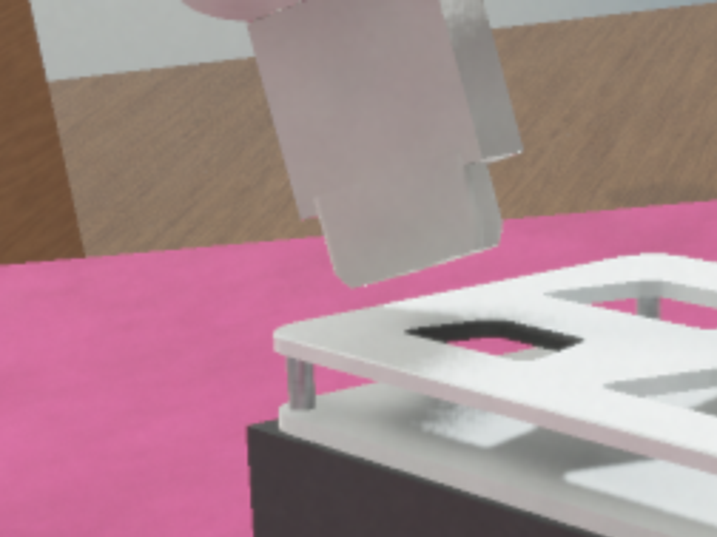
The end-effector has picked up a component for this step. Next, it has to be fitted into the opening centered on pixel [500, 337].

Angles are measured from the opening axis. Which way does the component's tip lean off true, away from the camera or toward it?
Toward
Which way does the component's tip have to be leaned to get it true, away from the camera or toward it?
Away
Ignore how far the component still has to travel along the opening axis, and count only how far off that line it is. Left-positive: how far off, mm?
11.4 mm
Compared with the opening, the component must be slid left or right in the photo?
Right
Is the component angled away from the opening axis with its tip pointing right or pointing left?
right
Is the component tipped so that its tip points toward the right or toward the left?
Its tip points toward the right.
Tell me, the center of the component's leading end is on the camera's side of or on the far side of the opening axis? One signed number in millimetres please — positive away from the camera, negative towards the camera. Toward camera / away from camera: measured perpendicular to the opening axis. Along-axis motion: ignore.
19.0
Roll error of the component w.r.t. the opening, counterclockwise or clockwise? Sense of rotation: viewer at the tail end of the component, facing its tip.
counterclockwise
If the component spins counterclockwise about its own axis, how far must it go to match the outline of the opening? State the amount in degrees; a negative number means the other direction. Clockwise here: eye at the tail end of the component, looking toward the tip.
-22
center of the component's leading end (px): (432, 265)
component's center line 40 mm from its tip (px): (371, 44)
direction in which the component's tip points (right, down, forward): [0.27, 0.96, 0.11]
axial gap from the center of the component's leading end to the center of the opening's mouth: 9.4 mm
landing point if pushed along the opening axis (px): (434, 317)
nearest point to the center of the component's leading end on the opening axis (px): (498, 283)
